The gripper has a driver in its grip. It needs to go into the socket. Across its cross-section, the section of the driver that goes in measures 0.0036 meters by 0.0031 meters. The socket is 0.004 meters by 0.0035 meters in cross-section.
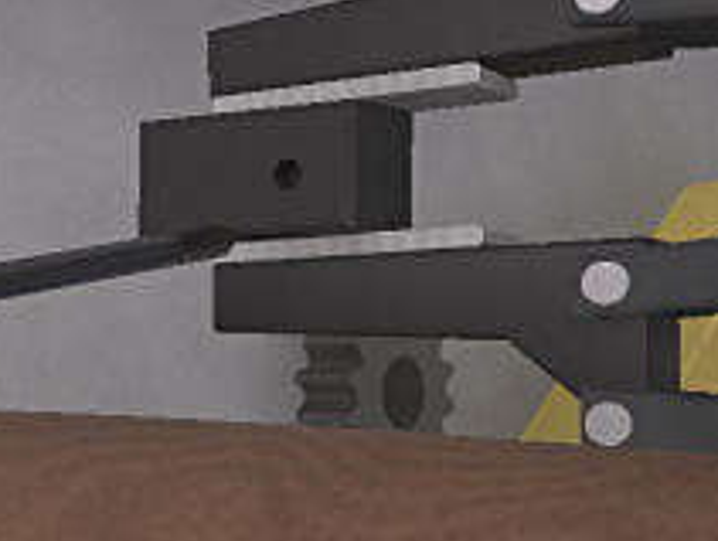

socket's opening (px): [287, 174]
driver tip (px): [222, 240]
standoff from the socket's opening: 20.5 mm
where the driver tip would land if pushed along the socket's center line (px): [312, 250]
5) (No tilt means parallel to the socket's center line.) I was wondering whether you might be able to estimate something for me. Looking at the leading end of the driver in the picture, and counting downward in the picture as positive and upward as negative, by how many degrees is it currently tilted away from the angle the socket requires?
-9°
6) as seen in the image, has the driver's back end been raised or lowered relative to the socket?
it's been lowered.
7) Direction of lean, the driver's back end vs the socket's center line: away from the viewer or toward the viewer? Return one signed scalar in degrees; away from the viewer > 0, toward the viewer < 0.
1
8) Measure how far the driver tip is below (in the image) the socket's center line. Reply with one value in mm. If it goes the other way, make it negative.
8.4
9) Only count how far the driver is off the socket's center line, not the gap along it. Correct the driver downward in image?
No
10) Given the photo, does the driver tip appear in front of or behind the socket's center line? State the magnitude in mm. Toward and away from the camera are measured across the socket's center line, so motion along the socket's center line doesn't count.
4.9 mm in front
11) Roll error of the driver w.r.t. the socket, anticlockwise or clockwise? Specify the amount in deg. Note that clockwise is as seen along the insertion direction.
Can't tell exactly from this view: somewhere between 18 degrees clockwise and 11 degrees anticlockwise. I'd look again from closer, or from another side.
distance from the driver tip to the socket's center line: 9.7 mm
